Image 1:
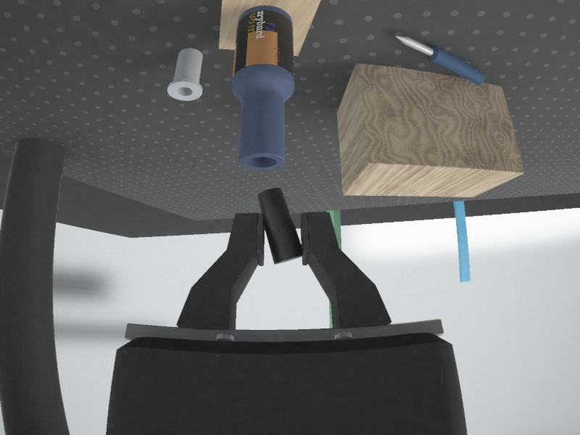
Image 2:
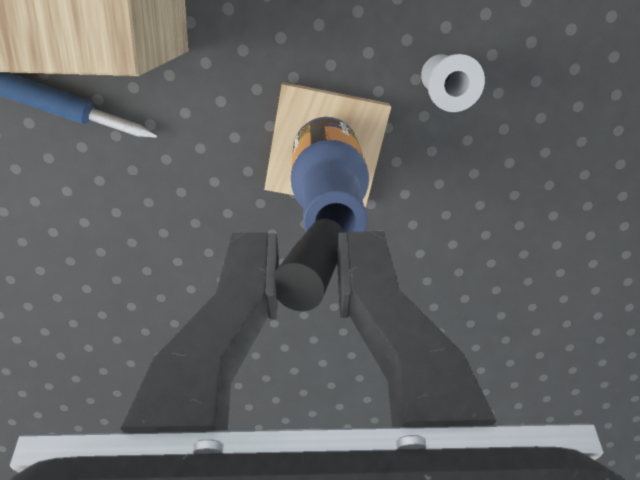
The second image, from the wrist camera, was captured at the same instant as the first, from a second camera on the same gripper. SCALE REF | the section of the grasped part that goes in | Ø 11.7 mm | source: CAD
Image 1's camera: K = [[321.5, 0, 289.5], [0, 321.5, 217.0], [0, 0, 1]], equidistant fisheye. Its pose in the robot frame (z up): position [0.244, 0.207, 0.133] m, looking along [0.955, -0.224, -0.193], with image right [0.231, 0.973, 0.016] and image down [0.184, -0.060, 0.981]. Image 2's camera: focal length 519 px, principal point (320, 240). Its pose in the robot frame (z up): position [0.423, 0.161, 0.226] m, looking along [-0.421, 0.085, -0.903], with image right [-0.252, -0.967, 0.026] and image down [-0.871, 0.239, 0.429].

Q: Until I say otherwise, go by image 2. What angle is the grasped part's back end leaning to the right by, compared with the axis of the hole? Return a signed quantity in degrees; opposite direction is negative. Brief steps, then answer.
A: Tip at (326, 236)
20 mm back along its center line: (307, 270)
If it were straight, that would be at (329, 272)
The difference has a component of 22.6 px to the left
At about 4.21 px/mm, that's 22.6 / 4.21 = 5.4 mm
Its back end leans asin(5.4 / 20) = 16° that way, so its tip points to the right
=> -16
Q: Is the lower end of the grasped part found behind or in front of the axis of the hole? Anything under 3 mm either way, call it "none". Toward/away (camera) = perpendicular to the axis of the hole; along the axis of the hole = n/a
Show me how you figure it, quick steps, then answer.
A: Image 2: tip at (326, 236), hole at (335, 221)
Image 1: tip at (269, 192), hole at (261, 162)
Let g be the gap along the axis, d the offset away from image 2's camera, and s the offset to the right in image 2
s ≈ -3.0 mm
In image 2 it looks 3.5 mm out along the axis: 0.4 g + 0.92 d + 0.02 s = 3.5
In image 1 it looks 12.1 mm out along the axis: 0.93 g - 0.35 d + 0.06 s = 12.1
Solving: g = 12.6 mm, d = -1.6 mm
=> none
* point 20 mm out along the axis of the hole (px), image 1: (261, 210)
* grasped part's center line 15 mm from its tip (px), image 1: (279, 227)
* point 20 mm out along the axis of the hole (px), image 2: (339, 252)
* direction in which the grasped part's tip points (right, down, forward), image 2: [0.24, -0.42, 0.88]
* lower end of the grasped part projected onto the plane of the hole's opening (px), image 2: (324, 218)
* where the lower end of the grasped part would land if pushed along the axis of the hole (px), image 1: (269, 163)
